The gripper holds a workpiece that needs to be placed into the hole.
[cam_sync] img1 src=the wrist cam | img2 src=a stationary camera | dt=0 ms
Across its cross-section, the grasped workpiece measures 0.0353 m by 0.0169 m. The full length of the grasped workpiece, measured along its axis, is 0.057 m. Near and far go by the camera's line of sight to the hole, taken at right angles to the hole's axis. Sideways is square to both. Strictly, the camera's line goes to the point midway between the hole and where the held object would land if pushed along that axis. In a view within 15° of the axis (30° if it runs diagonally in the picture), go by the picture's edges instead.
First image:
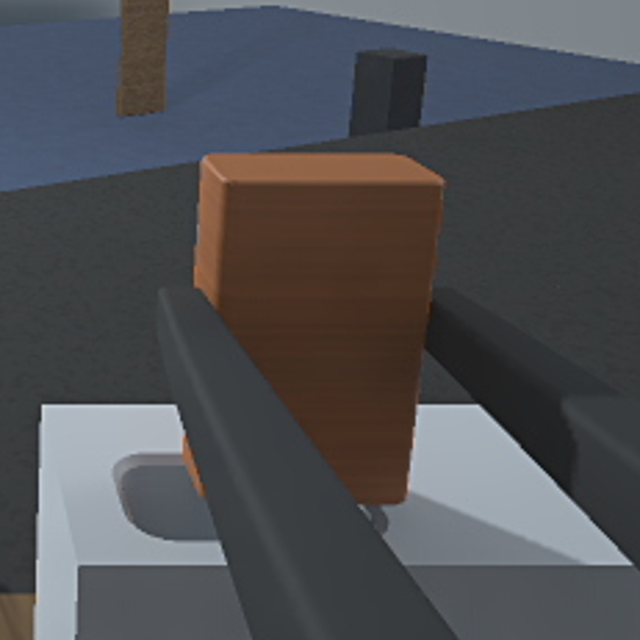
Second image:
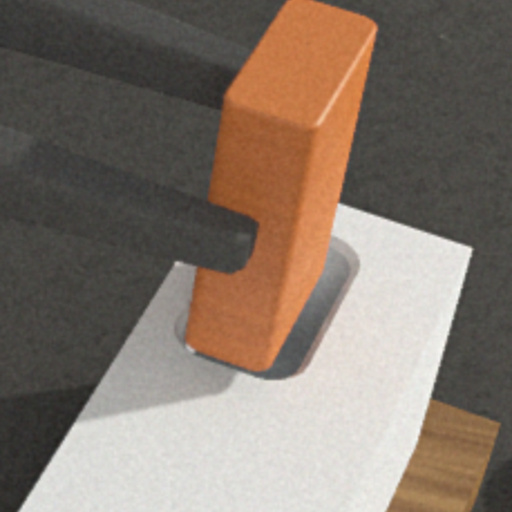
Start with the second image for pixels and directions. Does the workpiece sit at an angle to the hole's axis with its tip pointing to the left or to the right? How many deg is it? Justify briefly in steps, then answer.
Tip at (255, 304)
50 mm back along its center line: (296, 92)
If it were straight, that would be at (296, 92)
The difference has a component of 0.0 px to the left
At about 5.84 px/mm, that's 0.0 / 5.84 = 0.0 mm
Its top leans asin(0.0 / 50) = 0° that way
Answer: 0°
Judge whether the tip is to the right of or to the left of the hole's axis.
left
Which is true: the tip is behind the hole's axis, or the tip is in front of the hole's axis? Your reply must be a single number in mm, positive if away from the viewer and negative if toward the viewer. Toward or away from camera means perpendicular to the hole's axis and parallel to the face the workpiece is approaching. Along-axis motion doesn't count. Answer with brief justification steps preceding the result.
The second image: tip at (255, 304), hole at (269, 294)
The first image: tip at (290, 478), hole at (244, 494)
Let g be the gap along the axis, d the offset away from the second image's camera, and s the offset to the right in the second image
s ≈ -2.2 mm
In the second image it looks -2.2 mm out along the axis: 0.75 g + 0.67 d = -2.2
In the first image it looks 4.0 mm out along the axis: 0.85 g - 0.28 d + 0.45 s = 4.0
Solving: g = 3.5 mm, d = -7.2 mm
Answer: -7.2
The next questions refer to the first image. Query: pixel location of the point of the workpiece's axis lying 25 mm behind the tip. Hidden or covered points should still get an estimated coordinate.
(302, 347)
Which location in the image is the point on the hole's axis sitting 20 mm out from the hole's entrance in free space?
(253, 391)
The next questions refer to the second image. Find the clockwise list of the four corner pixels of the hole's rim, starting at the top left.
(249, 213), (360, 250), (289, 383), (172, 341)
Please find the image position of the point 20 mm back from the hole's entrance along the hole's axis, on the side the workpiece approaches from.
(284, 215)
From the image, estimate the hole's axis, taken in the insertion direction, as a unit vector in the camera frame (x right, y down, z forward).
[-0.06, 0.70, 0.71]
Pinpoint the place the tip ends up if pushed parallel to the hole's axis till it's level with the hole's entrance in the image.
(252, 317)
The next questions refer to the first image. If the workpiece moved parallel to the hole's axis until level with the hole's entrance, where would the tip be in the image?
(288, 496)
